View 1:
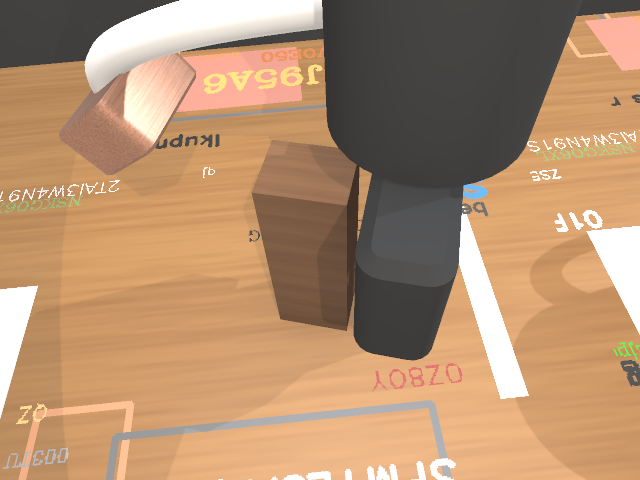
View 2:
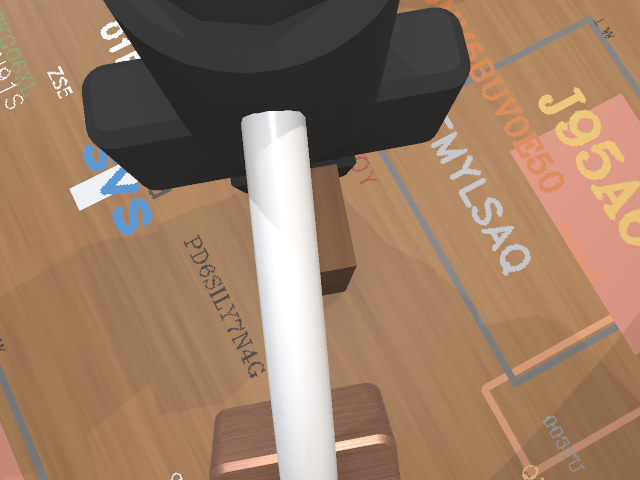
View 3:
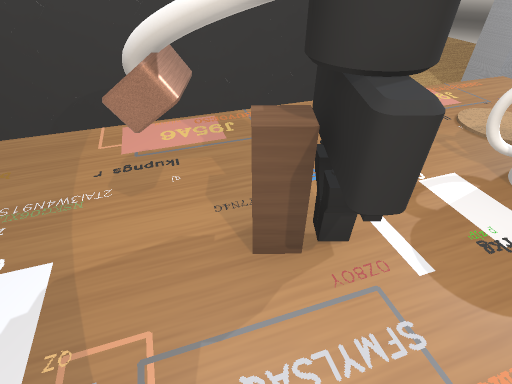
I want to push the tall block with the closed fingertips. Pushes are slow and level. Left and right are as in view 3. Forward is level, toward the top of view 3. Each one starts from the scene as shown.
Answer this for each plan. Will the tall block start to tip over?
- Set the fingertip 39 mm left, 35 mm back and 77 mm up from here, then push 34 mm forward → Yes.
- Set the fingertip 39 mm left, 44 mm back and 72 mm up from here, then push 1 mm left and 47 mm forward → Yes.
